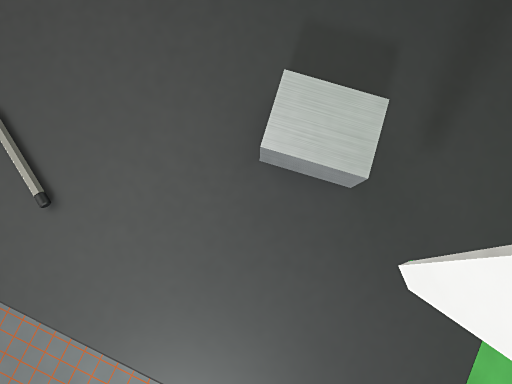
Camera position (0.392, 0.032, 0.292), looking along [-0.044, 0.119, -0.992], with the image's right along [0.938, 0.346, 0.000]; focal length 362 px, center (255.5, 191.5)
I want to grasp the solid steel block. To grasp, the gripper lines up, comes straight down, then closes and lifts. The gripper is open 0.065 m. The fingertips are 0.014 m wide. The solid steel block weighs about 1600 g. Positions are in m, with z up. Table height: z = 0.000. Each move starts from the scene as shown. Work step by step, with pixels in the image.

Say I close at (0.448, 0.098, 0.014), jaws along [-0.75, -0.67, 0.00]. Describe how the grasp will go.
Open fingertips: (313, 197) and (390, 167)
Their height above the table: 0.014 m
Way in: clear.
The fingers overlap it by 0.033 m from their tips.
They meet a corner or a slope.
That's too steep for friction to hold.
Answer: It slips out as the fingers close.

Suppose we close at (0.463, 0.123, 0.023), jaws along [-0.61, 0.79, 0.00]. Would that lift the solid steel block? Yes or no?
Open fingertips: (370, 117) and (399, 197)
Their height above the table: 0.023 m
Way in: a finger hits the solid steel block at (370, 106).
Answer: No
